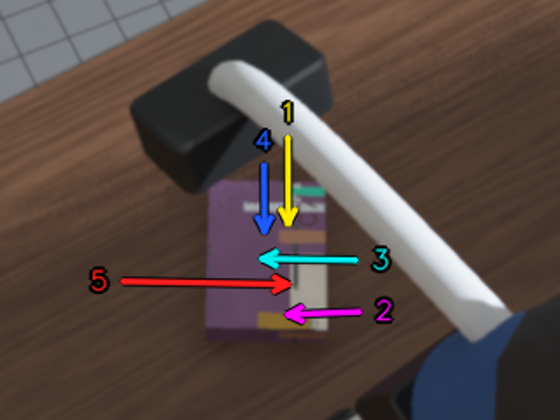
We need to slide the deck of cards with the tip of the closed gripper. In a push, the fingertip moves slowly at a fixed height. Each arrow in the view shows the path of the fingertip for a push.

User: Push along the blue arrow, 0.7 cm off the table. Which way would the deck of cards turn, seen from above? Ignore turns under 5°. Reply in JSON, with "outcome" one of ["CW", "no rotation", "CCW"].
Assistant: {"outcome": "no rotation"}

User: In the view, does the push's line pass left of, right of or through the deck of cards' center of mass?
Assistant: Through it

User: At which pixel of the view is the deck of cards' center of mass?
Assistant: [266, 260]

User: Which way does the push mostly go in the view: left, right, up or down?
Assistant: down

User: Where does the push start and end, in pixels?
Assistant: From [264, 164] to [264, 231]
